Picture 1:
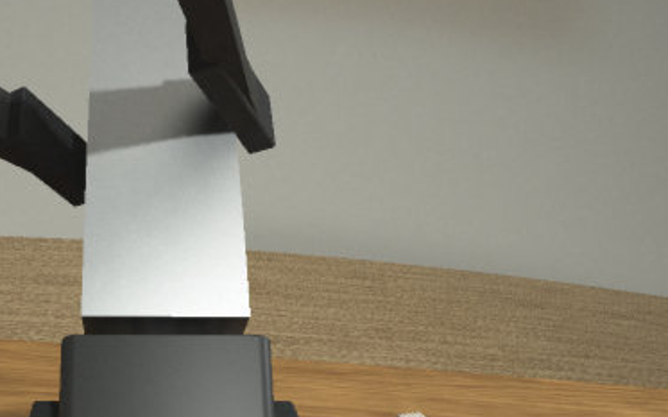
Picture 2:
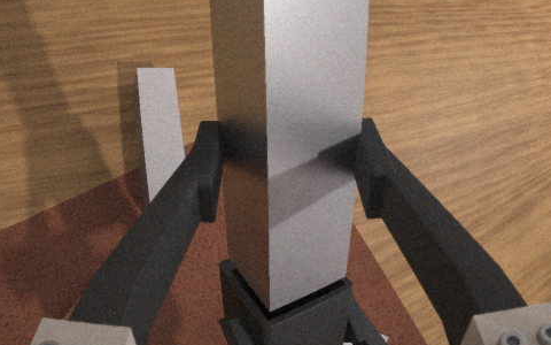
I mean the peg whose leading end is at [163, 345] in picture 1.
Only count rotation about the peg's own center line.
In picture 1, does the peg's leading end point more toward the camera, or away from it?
toward
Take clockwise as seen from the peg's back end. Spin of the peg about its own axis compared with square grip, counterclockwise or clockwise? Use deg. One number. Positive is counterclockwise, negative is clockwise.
29.7
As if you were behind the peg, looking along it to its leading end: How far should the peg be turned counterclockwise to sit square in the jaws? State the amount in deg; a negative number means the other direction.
-29.7
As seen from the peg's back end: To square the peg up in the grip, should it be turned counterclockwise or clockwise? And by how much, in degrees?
clockwise, 29.7°
